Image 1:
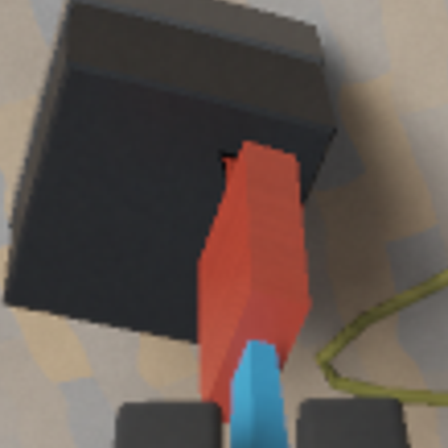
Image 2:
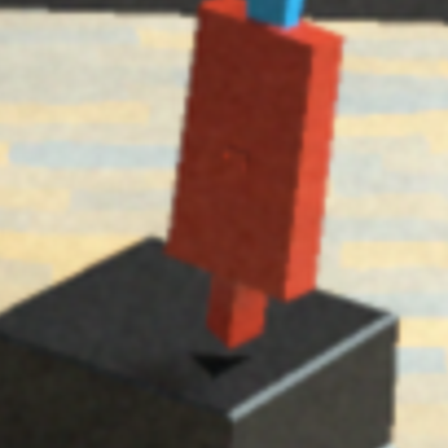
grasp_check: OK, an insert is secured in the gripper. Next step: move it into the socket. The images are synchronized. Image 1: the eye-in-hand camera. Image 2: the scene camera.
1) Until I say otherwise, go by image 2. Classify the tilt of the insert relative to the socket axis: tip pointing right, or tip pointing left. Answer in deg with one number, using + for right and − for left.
-5
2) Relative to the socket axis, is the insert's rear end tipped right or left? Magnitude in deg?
Right, 5 deg
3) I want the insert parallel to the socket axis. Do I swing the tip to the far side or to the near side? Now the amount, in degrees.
Far side, 1 deg
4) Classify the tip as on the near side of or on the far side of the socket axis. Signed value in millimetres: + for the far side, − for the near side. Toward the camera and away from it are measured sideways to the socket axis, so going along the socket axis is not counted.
-0.7
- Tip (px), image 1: [245, 176]
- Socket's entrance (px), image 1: [241, 171]
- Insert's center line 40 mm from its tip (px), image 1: [254, 393]
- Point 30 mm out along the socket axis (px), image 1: [261, 336]
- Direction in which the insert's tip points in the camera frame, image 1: [0.00, -0.66, 0.75]
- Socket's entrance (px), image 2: [217, 363]
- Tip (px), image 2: [231, 336]
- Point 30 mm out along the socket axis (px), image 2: [223, 101]
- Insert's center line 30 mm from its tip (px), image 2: [264, 71]
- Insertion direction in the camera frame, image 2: [-0.08, 0.90, 0.43]
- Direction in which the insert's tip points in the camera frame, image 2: [-0.17, 0.90, 0.39]
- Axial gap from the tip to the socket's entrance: 3.6 mm
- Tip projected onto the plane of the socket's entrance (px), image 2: [231, 366]
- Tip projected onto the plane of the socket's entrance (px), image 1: [243, 160]
